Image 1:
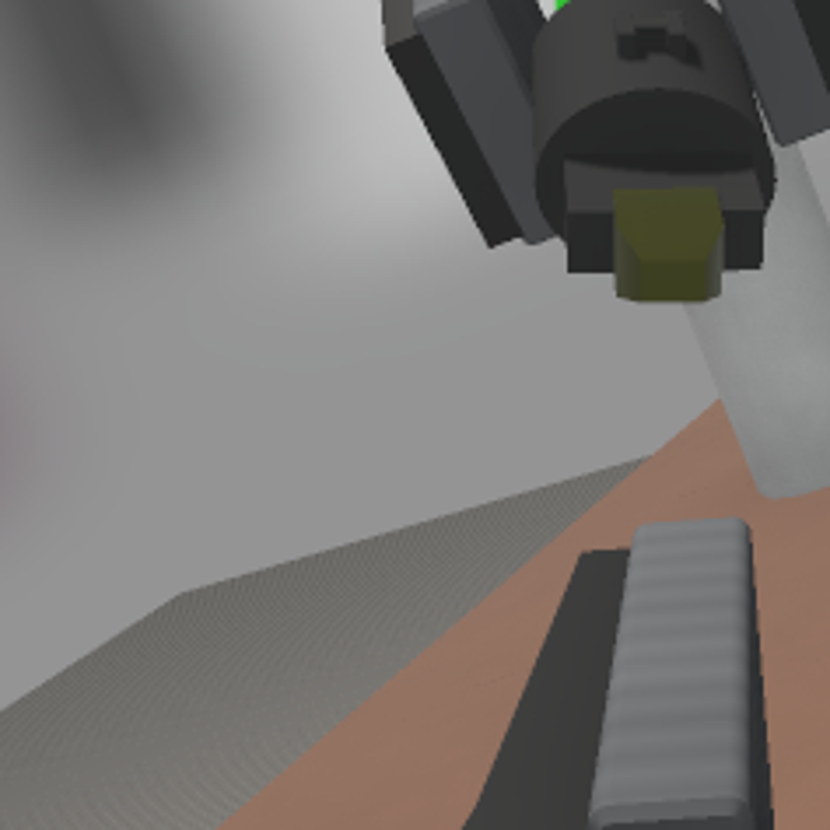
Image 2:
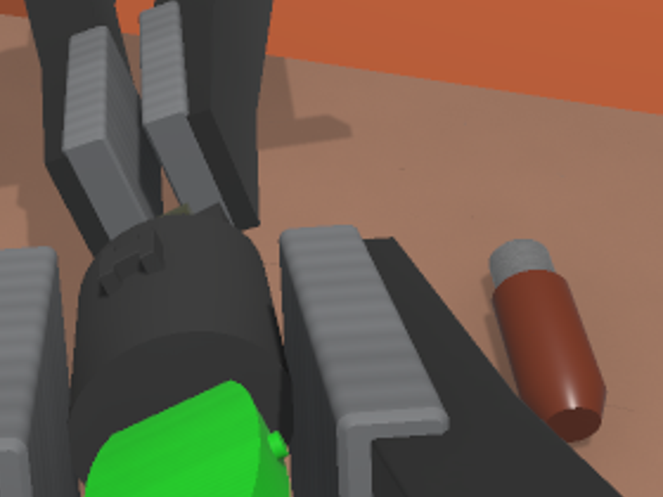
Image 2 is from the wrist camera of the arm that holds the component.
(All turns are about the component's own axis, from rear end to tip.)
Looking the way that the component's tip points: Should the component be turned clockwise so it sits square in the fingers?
yes

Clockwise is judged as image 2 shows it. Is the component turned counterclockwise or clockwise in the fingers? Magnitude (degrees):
counterclockwise, 23 deg

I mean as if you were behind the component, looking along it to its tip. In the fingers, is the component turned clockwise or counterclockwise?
counterclockwise

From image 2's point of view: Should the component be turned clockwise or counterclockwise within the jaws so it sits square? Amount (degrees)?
clockwise, 23 deg
